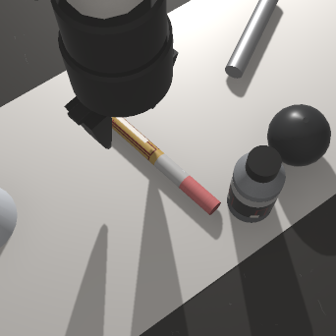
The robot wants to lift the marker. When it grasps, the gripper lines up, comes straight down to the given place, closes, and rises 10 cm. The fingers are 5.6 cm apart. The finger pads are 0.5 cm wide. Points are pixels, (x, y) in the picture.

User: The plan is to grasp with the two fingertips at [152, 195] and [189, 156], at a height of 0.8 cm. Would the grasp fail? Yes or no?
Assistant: No
